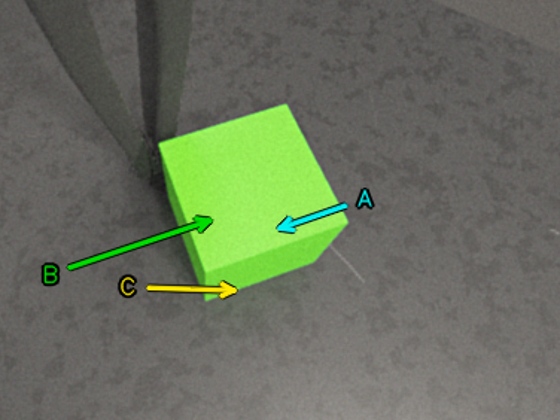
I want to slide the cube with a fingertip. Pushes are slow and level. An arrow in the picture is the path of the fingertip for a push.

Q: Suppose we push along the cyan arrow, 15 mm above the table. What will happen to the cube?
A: It slides, and turns clockwise by about 10° (seen from above).
